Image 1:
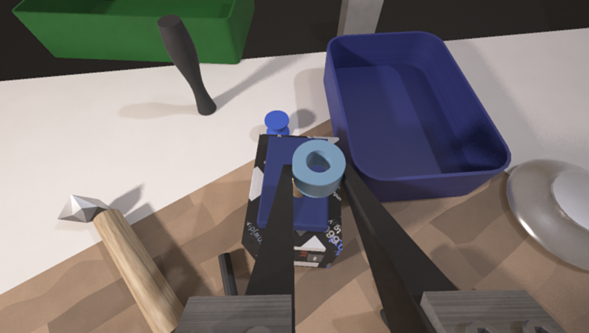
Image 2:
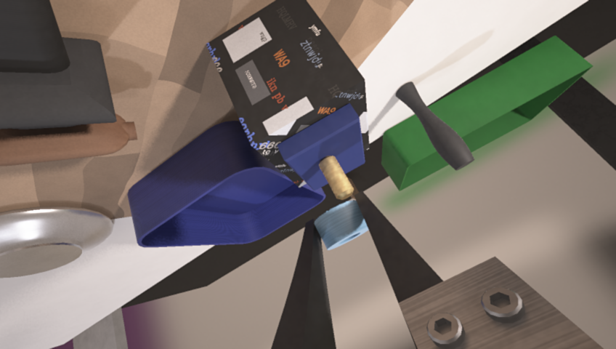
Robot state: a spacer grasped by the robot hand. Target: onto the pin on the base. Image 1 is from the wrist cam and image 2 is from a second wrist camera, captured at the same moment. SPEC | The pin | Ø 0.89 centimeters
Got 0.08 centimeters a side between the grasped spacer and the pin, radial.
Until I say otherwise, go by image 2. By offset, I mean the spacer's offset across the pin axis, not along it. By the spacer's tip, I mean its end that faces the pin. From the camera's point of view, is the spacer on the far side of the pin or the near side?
The near side
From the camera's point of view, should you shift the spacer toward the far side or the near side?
The far side
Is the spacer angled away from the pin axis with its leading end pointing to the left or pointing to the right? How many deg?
0°
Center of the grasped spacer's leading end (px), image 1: [316, 175]
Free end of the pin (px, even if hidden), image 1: [299, 172]
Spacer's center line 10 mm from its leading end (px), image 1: [318, 164]
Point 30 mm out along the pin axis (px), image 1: [300, 133]
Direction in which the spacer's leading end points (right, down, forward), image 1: [0.00, 0.50, 0.86]
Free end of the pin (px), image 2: [346, 196]
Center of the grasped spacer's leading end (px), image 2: [335, 212]
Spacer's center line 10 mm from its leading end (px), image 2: [346, 232]
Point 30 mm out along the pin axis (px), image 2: [381, 258]
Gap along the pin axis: 4.7 mm
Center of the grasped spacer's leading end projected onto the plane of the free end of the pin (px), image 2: [330, 203]
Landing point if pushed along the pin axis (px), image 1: [315, 180]
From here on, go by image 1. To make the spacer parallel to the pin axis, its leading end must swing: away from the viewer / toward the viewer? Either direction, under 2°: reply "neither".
neither
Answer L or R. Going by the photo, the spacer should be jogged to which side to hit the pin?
L
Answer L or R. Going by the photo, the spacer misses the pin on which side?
R
